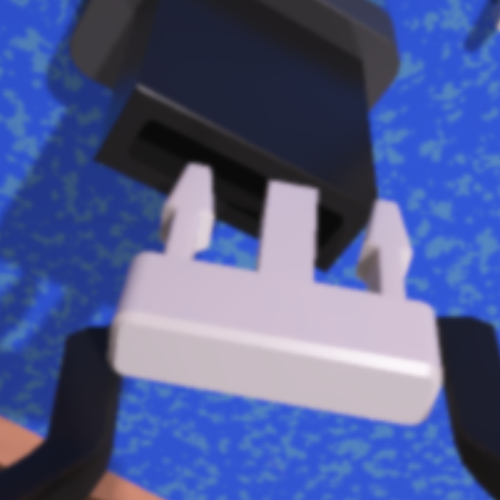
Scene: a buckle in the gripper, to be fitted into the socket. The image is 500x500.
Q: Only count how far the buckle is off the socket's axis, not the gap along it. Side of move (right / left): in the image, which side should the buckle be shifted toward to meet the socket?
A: Left
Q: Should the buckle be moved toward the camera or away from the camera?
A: away from the camera
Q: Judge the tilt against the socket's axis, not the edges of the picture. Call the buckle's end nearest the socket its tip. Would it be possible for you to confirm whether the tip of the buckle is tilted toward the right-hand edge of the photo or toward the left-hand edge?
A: It is tilted toward the right-hand edge.
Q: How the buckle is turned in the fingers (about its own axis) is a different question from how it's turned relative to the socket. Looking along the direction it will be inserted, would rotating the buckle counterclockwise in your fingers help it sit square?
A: Yes
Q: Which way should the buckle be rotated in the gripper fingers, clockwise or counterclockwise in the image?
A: Counterclockwise
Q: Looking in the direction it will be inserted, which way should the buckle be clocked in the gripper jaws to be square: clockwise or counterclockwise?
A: Counterclockwise
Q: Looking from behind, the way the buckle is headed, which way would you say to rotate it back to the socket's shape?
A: Clockwise.
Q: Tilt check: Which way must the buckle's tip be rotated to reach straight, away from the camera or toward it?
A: The tip must be rotated 4° toward the camera.
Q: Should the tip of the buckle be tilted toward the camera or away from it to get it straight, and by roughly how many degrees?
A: Toward the camera, 4°
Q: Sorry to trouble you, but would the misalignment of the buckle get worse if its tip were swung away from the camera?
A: Yes
